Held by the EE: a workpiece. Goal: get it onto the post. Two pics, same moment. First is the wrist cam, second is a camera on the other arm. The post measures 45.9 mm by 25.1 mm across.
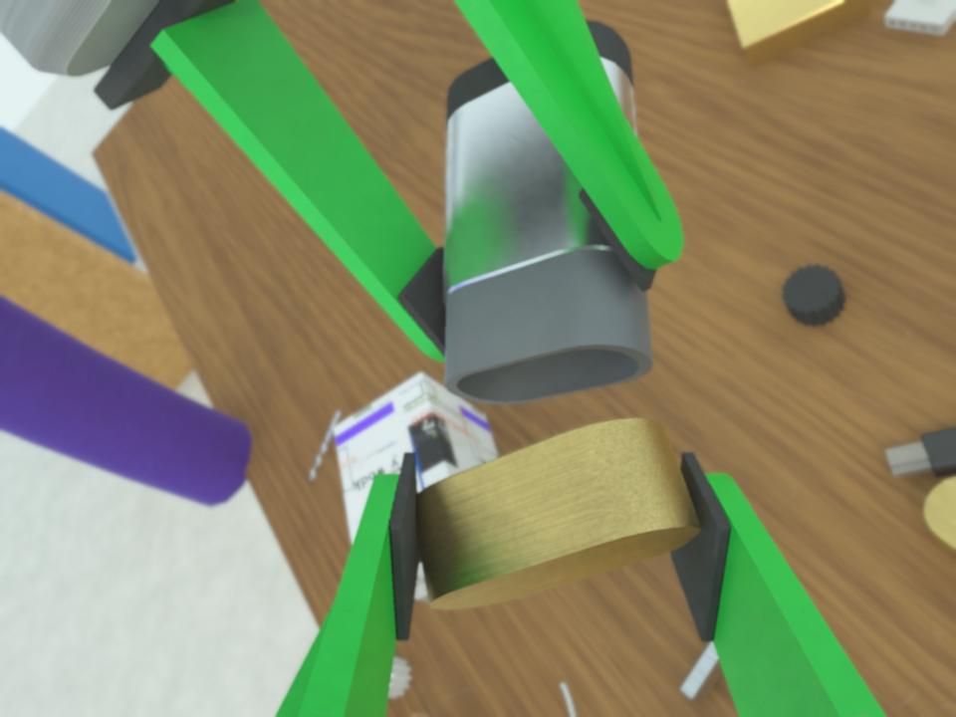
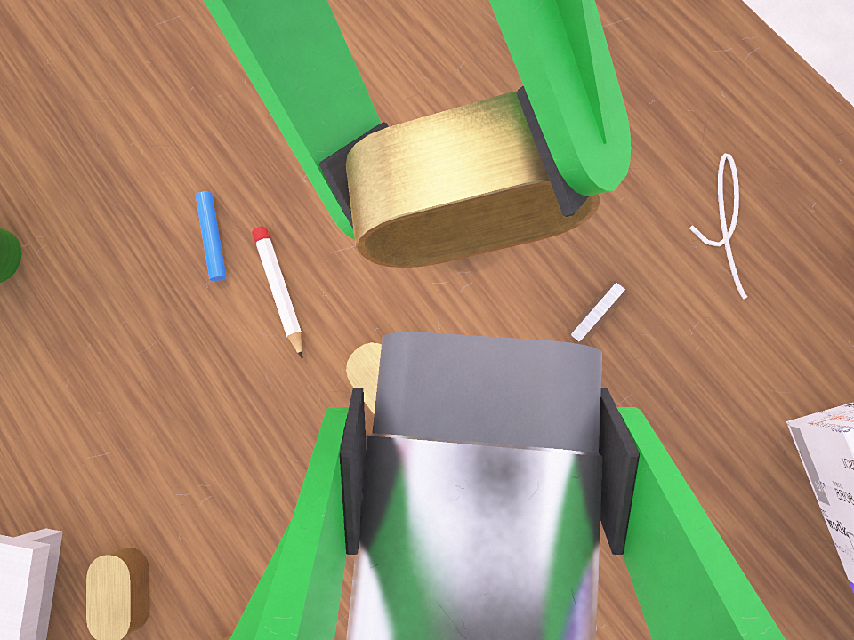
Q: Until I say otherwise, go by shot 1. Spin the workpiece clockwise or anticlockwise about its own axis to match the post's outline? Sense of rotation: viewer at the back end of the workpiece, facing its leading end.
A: Anticlockwise
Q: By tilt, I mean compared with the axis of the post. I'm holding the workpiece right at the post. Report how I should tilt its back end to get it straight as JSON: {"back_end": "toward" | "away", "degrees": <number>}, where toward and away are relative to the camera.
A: {"back_end": "away", "degrees": 5}
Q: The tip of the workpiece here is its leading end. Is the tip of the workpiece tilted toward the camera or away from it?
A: away
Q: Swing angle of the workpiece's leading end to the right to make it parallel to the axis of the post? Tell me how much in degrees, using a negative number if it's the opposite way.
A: 13
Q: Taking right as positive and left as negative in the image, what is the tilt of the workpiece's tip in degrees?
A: -13°
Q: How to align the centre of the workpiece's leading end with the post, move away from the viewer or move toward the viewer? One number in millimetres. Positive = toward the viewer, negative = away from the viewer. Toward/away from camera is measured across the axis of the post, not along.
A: -11.5
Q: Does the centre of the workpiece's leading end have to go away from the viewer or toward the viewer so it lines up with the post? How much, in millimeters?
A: Away, 11.5 mm
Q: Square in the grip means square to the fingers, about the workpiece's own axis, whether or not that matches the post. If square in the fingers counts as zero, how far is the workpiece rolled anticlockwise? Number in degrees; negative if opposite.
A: 27
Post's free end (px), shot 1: (544, 377)
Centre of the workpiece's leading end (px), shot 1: (536, 470)
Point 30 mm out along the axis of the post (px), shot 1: (549, 521)
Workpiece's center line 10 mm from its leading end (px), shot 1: (549, 522)
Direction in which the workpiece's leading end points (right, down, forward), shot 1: [-0.22, -0.87, 0.44]
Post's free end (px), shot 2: (490, 347)
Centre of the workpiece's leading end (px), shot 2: (476, 229)
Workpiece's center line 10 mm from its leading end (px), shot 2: (468, 185)
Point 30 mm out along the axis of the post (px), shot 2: (499, 213)
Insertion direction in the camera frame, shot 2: [-0.09, 0.98, -0.20]
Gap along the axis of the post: 22.2 mm
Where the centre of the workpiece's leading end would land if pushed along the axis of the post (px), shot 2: (468, 336)
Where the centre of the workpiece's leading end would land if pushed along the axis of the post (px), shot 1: (533, 359)
